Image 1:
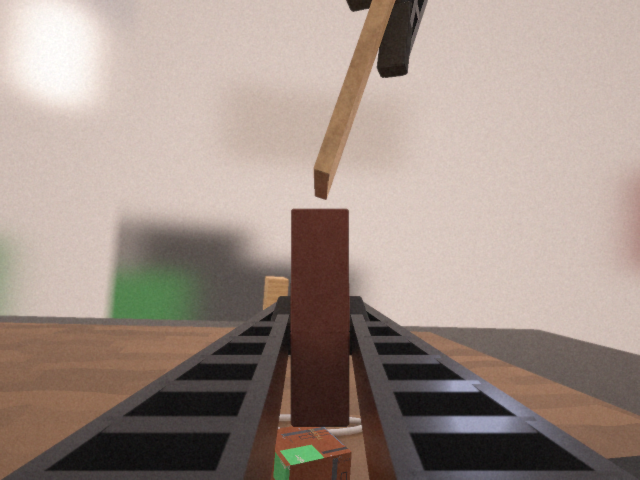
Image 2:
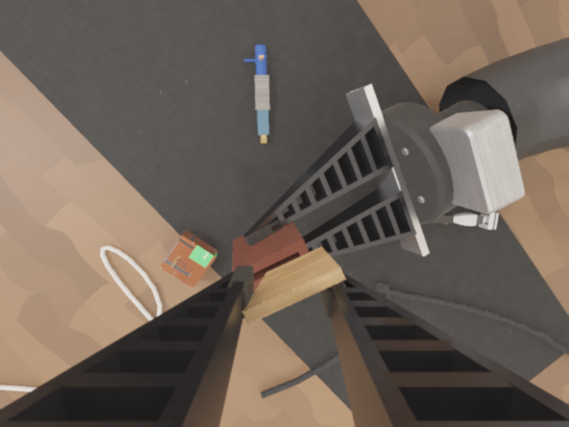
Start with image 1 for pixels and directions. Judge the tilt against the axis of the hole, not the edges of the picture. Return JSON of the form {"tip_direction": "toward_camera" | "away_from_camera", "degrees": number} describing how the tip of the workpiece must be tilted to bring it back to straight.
{"tip_direction": "away_from_camera", "degrees": 3}

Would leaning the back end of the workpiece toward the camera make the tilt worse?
No

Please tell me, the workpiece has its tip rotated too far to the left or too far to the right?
Too far to the left.

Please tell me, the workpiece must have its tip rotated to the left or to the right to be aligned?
To the right.

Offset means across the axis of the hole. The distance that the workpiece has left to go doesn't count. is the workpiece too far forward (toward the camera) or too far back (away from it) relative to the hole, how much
too far forward, 12.0 mm
